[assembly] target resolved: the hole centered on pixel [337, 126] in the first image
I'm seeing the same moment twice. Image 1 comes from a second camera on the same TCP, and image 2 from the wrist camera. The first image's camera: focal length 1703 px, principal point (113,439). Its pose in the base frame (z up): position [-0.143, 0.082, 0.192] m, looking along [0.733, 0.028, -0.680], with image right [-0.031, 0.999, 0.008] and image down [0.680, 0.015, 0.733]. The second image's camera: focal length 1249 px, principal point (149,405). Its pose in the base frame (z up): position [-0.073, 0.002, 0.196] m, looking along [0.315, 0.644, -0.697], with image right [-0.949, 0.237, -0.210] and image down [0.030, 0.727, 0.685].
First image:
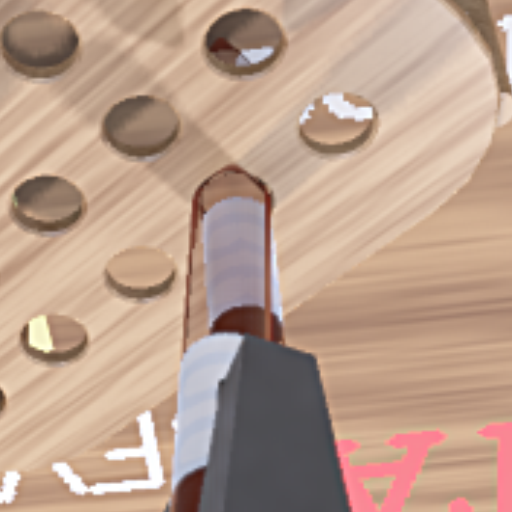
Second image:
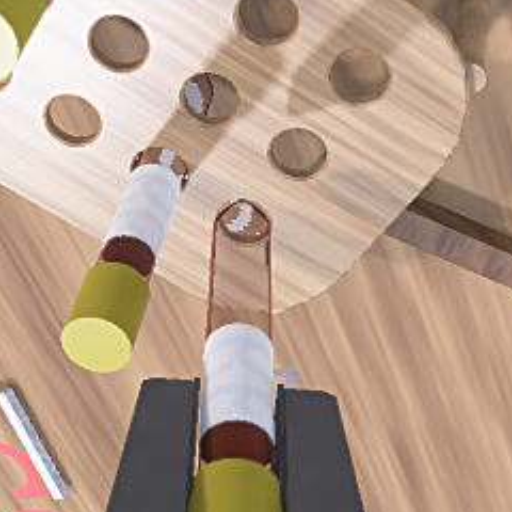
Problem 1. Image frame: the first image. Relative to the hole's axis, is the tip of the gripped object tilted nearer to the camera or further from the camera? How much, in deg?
10° further

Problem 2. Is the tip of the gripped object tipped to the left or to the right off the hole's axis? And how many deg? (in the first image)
3° right

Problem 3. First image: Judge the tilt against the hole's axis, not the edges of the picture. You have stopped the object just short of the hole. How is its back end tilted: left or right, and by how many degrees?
Left, 3°

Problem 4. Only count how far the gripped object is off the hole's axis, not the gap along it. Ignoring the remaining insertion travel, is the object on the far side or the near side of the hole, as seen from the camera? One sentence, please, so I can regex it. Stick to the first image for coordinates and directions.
It is on the near side.
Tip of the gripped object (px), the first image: (232,171)
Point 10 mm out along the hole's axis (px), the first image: (346,181)
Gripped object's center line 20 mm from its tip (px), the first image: (229,270)
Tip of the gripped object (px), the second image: (242,204)
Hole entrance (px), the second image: (243,223)
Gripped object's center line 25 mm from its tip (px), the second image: (239,298)
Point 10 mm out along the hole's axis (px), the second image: (233,260)
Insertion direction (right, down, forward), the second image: [0.21, -0.69, 0.70]
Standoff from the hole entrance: 14.6 mm
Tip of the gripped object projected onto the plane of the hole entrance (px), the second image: (257,149)
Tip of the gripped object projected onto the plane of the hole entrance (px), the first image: (225,90)

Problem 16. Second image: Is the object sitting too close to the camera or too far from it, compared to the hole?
Too close

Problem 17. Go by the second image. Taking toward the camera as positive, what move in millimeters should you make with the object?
-14.0 mm

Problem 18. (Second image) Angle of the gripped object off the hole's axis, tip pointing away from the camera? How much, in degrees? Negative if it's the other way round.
8

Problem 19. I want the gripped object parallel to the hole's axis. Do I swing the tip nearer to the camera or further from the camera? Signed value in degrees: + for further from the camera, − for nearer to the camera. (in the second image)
-8
